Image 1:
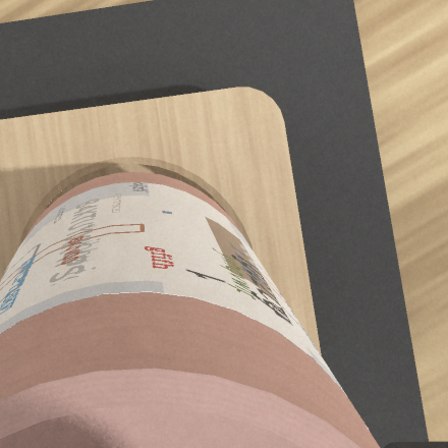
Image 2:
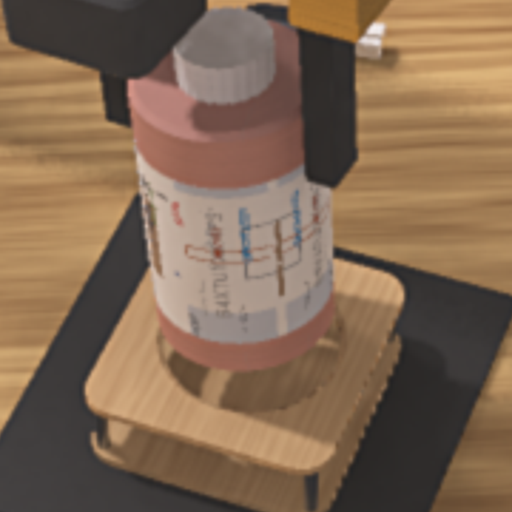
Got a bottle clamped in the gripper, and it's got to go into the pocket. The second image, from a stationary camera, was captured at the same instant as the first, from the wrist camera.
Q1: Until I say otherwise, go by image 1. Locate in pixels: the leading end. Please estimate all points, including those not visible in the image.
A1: (134,292)
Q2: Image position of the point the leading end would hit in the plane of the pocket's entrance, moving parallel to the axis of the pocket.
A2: (138,276)
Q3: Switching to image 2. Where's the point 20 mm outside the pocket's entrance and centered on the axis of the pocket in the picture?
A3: (250,297)
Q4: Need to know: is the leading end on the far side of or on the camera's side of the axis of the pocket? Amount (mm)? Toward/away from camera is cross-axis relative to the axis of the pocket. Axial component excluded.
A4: Camera's side, 0.3 mm
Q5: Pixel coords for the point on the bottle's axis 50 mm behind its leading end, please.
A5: (236,191)
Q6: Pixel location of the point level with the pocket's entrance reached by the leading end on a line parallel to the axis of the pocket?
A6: (247,338)
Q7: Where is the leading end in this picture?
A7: (246,312)
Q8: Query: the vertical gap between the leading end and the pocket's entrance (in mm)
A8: 13.1 mm
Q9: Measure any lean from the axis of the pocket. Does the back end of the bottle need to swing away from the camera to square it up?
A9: No
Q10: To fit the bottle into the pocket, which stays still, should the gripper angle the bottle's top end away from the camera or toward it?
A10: Angle the top end 6 degrees toward the camera.
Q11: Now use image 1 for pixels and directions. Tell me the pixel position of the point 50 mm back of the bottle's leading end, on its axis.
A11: (137,417)
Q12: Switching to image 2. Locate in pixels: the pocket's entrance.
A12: (251,338)
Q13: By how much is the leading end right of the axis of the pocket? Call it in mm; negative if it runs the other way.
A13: -1.5
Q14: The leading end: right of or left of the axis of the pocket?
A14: Left
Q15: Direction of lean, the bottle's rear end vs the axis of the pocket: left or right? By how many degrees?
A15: Left, 2 deg
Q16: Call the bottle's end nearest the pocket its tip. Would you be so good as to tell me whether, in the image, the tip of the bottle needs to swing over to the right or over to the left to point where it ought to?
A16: It needs to swing 2° over to the left.
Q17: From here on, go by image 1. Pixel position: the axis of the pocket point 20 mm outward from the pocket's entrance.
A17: (126,306)
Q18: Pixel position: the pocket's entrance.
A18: (133,280)
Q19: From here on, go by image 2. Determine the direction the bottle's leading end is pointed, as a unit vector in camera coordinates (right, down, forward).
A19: [0.07, 0.60, 0.80]
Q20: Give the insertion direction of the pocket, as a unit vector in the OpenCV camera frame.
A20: [0.03, 0.52, 0.86]
